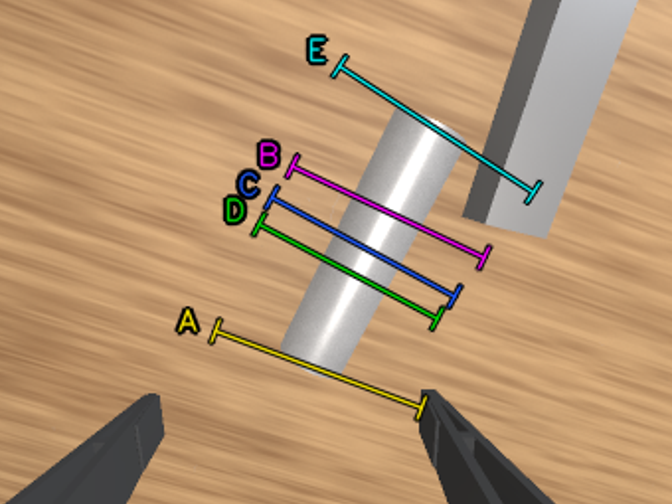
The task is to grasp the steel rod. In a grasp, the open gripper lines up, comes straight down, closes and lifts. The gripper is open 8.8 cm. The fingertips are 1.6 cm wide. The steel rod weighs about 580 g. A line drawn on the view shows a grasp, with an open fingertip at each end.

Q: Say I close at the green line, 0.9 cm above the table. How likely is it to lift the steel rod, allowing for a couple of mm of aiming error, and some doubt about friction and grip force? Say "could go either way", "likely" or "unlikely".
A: likely
